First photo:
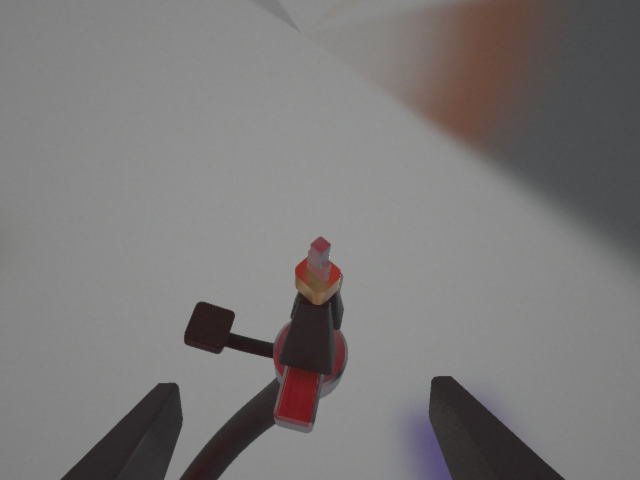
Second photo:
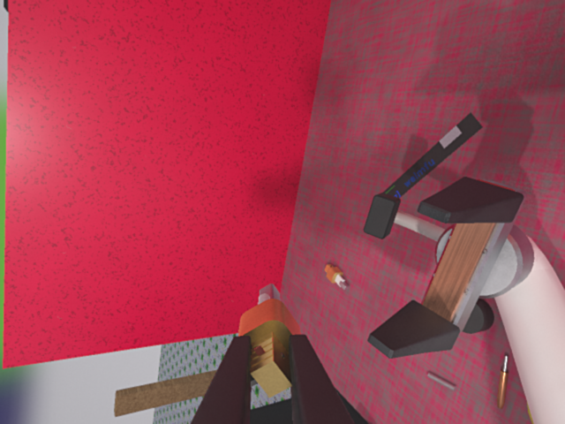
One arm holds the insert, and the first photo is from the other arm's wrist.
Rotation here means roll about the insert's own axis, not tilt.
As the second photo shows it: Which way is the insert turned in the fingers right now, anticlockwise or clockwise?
Anticlockwise

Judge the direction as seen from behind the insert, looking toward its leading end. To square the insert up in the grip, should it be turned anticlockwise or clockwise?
Clockwise
